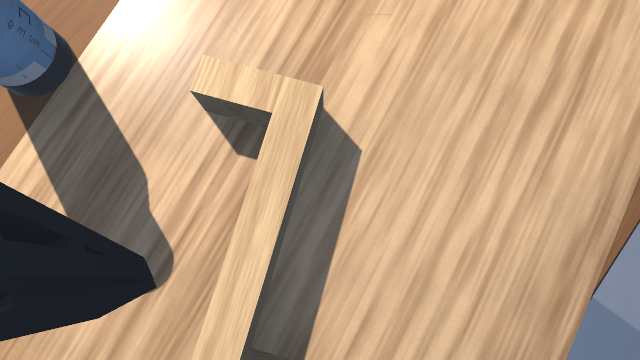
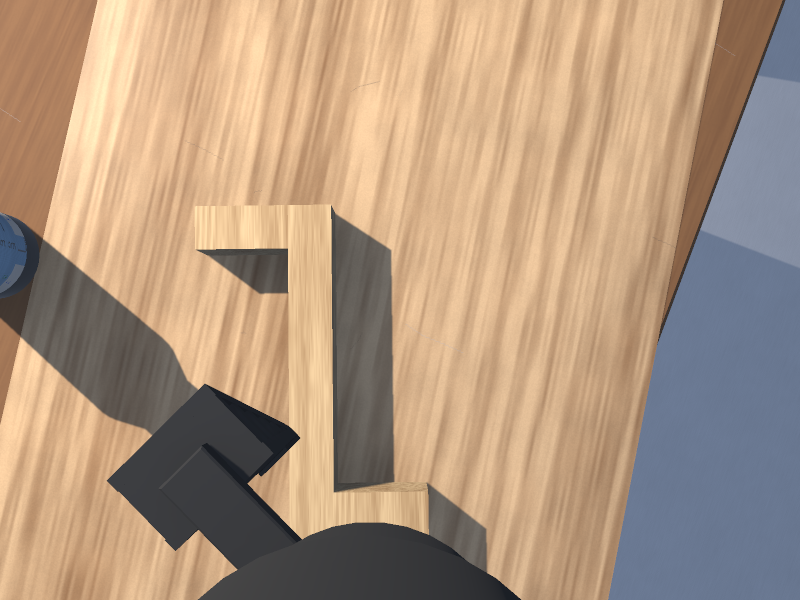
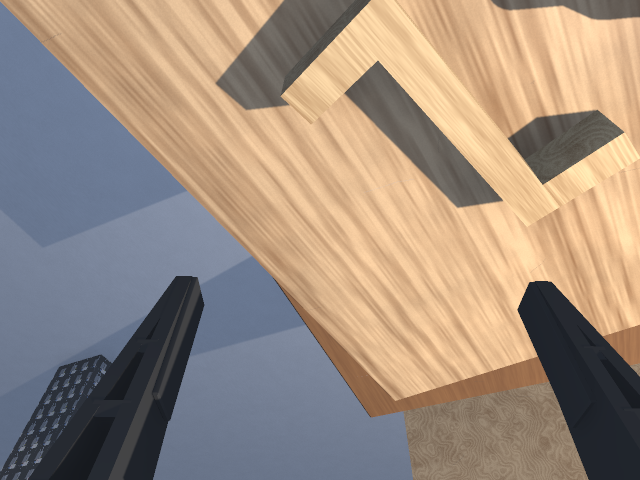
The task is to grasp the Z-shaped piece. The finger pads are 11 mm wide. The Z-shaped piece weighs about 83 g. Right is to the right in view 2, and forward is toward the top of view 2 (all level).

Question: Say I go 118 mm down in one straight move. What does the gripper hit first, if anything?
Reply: Nothing
